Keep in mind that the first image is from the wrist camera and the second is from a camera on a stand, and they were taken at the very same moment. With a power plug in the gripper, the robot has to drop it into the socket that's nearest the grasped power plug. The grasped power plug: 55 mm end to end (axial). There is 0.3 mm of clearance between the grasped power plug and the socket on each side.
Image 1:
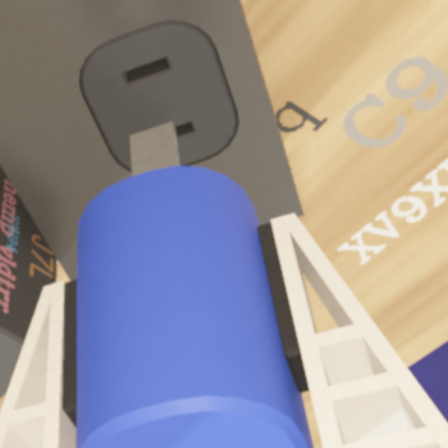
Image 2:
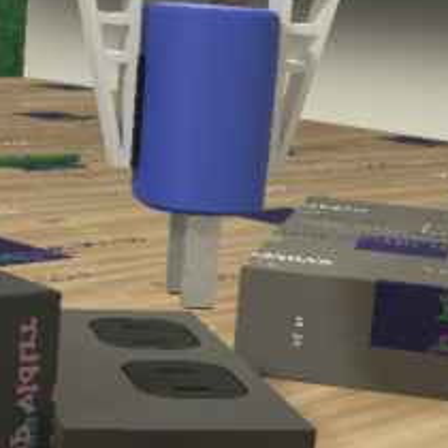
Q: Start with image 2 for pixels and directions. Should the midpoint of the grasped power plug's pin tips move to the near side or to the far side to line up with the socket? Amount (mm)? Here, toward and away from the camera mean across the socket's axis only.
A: Far side, 0.2 mm
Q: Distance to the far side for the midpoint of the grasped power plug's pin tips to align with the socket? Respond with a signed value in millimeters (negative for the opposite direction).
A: +0.2
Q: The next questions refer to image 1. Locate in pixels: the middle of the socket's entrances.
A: (160, 103)
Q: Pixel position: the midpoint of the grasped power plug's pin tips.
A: (166, 164)
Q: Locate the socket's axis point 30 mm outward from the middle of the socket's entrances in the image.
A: (176, 229)
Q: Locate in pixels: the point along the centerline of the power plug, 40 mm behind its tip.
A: (190, 378)
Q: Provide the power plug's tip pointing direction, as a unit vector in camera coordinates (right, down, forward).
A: [0.00, -0.72, 0.70]
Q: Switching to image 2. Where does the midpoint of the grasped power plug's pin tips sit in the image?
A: (188, 300)
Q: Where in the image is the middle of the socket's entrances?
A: (183, 378)
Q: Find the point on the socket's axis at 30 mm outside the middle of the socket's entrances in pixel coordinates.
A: (196, 225)
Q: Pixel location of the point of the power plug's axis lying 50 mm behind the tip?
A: (208, 33)
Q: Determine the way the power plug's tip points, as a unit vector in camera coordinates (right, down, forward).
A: [-0.06, 0.97, 0.24]
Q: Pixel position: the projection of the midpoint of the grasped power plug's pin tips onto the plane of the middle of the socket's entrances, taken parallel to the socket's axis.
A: (182, 379)
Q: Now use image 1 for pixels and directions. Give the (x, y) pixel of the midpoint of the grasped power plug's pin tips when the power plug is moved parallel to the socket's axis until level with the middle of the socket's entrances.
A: (159, 104)
